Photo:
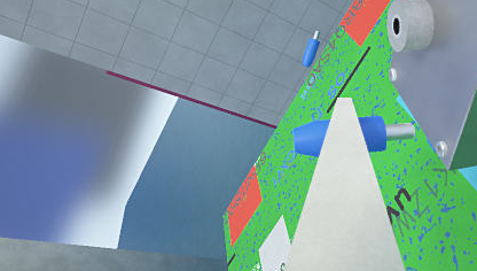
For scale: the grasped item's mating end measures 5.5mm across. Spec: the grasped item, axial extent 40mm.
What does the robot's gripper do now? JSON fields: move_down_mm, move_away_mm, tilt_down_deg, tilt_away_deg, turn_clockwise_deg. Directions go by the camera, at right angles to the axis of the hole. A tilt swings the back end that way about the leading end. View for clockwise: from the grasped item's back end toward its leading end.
{"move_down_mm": -36.3, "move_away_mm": 9.0, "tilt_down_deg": 3, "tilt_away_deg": -4, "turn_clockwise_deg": 0}
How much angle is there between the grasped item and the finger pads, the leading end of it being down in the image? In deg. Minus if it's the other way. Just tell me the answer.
1
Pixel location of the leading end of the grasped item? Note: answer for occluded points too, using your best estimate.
(412, 130)
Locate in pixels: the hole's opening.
(396, 26)
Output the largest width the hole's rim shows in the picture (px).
17 px
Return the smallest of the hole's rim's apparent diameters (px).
7 px
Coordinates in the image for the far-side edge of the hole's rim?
(393, 27)
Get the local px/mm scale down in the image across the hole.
2.9
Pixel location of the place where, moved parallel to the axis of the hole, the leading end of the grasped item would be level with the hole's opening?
(417, 130)
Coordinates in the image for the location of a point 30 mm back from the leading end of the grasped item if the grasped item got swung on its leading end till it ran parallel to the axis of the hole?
(325, 143)
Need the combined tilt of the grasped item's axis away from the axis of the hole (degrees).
5 degrees
